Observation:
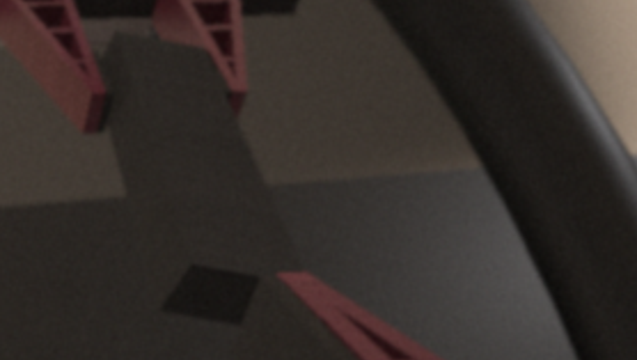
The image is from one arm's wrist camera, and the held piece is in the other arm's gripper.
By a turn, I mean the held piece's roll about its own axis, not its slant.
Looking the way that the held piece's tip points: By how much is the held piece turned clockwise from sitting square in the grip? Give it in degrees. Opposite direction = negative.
-12.2

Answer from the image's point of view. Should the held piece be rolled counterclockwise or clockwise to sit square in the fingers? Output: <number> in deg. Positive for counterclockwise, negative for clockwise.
+12.2

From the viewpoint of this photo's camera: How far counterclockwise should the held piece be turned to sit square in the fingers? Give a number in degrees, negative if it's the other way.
+12.2

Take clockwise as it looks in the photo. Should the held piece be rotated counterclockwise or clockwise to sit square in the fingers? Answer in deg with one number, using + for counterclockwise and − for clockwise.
+12.2
